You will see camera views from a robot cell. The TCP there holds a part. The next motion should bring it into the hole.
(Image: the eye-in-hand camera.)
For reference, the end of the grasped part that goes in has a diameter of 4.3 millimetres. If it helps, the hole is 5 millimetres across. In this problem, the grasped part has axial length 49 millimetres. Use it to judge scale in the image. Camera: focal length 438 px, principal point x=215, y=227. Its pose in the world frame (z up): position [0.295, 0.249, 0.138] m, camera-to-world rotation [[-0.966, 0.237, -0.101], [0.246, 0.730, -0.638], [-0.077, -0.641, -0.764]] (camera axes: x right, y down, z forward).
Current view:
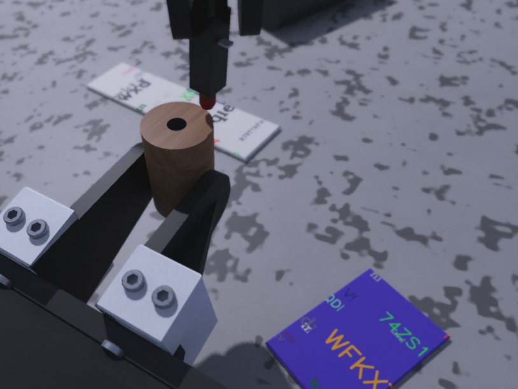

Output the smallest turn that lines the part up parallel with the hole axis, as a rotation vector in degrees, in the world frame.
[1, 3, 0]
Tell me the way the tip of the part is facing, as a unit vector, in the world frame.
[0.10, -0.07, -0.99]
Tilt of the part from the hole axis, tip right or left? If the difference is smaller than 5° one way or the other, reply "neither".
neither
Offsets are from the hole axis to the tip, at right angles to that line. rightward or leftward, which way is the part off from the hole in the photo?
rightward
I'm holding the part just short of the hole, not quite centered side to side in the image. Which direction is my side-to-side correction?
Leftward.
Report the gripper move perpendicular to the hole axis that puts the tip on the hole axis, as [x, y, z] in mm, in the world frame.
[8.8, 2.7, 0.3]
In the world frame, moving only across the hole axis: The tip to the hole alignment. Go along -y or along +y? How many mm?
+y, 2.7 mm
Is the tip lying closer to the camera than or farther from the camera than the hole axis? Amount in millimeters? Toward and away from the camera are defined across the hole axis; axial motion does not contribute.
farther, 4.2 mm
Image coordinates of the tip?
x=207, y=106
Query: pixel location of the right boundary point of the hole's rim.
x=186, y=123
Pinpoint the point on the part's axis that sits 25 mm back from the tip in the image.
x=210, y=10
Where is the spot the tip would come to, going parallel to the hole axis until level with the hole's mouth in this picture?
x=207, y=112
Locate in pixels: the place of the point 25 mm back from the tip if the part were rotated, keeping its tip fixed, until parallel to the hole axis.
x=203, y=10
